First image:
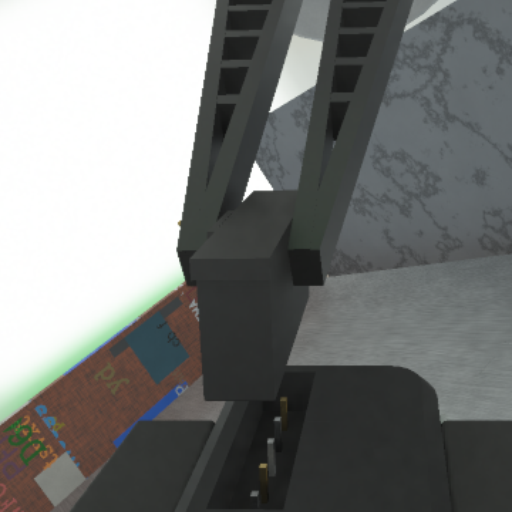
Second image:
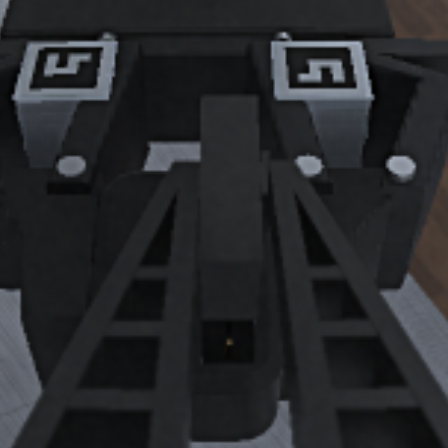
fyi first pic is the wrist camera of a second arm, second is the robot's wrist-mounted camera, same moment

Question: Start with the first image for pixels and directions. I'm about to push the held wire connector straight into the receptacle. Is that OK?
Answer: Yes. It's lined up and straight, so push it straight in.
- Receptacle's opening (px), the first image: (270, 428)
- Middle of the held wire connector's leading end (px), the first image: (265, 341)
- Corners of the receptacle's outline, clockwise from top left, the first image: (260, 371), (315, 371), (283, 509), (205, 509)
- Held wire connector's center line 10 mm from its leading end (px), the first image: (261, 256)
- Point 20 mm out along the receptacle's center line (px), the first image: (261, 261)
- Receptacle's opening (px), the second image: (228, 285)
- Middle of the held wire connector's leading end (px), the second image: (229, 241)
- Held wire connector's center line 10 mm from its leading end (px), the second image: (229, 194)
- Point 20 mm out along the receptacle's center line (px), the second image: (229, 197)
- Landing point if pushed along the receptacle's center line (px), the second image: (228, 285)
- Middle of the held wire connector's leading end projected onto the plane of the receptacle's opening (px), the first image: (270, 428)
